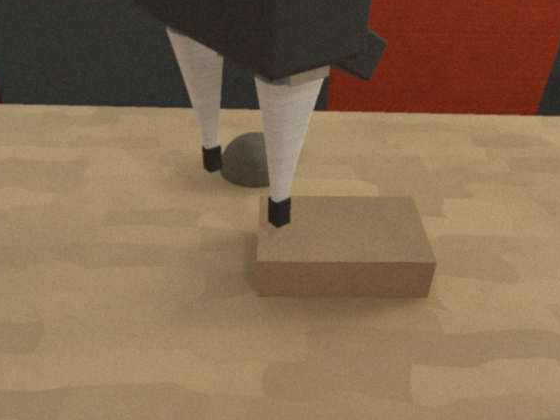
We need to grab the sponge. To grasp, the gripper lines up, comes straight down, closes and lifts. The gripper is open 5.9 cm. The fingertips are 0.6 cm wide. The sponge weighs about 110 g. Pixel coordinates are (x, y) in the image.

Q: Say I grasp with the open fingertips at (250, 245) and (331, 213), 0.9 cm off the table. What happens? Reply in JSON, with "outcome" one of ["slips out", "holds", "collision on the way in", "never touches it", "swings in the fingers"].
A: {"outcome": "slips out"}
